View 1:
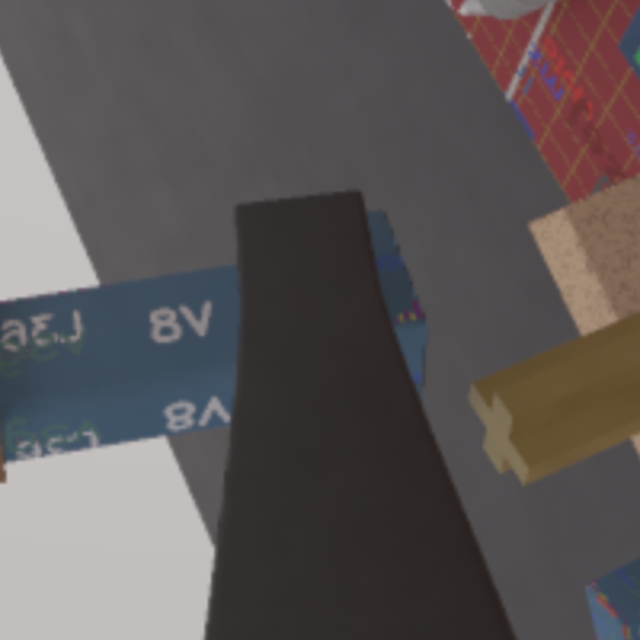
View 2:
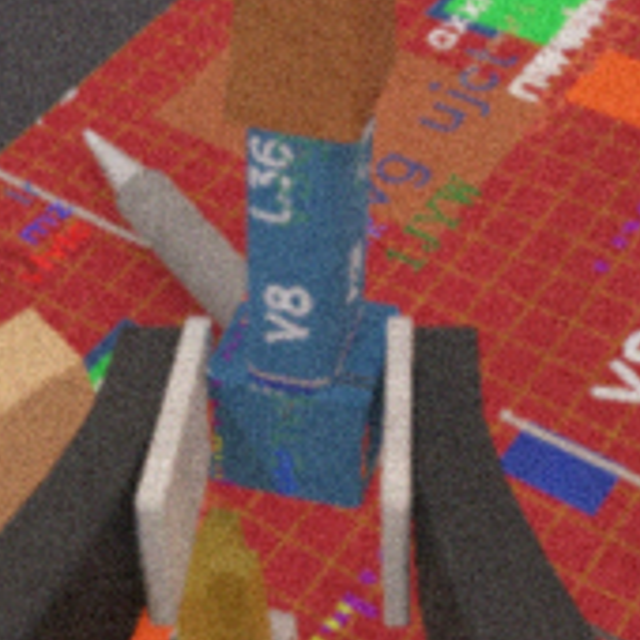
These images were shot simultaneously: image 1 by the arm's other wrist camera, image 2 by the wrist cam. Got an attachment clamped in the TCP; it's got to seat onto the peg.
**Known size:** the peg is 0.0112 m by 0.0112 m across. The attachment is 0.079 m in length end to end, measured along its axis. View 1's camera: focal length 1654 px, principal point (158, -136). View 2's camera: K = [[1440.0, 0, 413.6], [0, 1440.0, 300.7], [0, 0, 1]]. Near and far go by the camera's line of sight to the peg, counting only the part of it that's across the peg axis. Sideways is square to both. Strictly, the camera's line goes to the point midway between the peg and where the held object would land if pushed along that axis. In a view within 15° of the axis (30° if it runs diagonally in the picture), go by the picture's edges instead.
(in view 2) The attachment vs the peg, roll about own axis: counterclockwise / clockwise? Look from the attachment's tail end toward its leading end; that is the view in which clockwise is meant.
counterclockwise
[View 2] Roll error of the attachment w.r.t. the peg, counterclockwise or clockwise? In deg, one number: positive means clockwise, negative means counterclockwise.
-6.3
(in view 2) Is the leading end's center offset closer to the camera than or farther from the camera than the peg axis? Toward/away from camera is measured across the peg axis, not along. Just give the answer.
farther
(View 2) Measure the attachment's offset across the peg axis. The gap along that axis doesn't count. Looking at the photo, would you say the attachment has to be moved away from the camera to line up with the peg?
No
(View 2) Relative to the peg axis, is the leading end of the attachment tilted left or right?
left
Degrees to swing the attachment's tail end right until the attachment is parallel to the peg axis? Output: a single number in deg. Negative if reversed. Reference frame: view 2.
-6.6
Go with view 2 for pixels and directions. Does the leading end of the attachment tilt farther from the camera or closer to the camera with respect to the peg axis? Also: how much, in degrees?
12.4 deg closer
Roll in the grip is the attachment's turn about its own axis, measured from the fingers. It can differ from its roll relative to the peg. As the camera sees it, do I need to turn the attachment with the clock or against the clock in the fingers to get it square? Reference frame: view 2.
against
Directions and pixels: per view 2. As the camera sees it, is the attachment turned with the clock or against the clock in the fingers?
with
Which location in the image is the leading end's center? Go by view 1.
(402, 315)
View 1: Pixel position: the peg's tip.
(497, 433)
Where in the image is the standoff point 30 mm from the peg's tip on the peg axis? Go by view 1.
(247, 542)
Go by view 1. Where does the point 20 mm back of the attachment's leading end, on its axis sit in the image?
(224, 344)
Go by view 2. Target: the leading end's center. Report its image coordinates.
(303, 444)
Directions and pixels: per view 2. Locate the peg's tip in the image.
(205, 551)
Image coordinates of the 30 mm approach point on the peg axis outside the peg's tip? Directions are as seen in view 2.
(169, 390)
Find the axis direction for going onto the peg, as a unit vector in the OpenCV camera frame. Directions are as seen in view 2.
[0.00, 0.63, 0.77]
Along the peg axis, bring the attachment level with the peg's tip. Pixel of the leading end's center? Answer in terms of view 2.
(305, 467)
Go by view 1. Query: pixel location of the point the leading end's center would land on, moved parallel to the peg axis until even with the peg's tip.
(438, 300)
